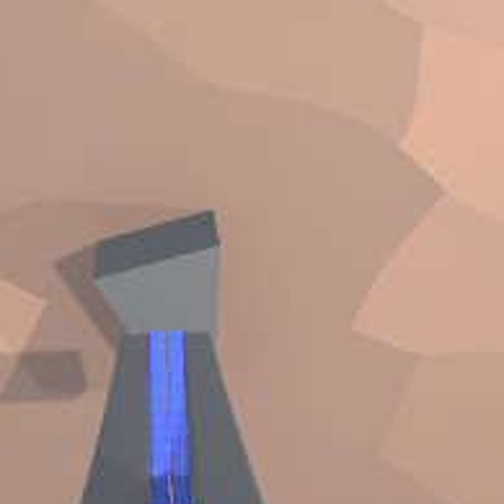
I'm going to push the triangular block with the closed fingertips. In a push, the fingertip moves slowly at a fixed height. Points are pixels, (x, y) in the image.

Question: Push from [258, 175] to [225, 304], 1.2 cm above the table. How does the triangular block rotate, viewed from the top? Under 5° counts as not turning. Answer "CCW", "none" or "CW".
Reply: none
